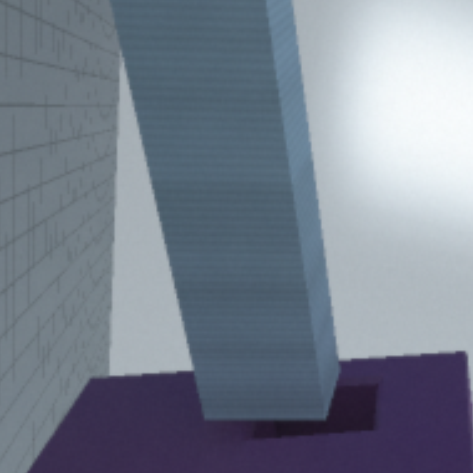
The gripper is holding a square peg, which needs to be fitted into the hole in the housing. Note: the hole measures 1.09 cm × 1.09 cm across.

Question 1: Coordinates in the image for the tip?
[275, 393]
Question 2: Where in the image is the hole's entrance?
[316, 405]
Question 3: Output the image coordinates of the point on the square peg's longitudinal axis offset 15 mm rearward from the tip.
[247, 230]
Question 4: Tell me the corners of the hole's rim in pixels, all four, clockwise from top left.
[265, 386], [377, 377], [372, 427], [248, 436]
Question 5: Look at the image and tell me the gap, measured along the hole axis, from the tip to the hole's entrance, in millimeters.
0.9
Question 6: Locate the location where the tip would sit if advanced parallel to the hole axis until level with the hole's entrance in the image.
[277, 403]
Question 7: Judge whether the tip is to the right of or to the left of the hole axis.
Left
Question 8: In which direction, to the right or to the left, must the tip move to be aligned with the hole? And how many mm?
3.4 mm right
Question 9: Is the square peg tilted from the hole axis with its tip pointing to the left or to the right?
Left
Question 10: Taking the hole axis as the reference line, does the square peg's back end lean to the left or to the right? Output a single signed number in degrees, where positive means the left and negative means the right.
-3
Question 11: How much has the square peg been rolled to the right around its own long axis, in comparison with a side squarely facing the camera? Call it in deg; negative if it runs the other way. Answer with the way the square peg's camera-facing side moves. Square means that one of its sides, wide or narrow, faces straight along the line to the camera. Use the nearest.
-14
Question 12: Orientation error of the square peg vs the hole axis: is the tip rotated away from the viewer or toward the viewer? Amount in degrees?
1° away
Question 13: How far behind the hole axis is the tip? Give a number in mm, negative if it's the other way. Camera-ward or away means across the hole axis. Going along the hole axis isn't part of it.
2.0
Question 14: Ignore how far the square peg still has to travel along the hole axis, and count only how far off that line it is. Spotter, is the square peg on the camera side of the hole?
No
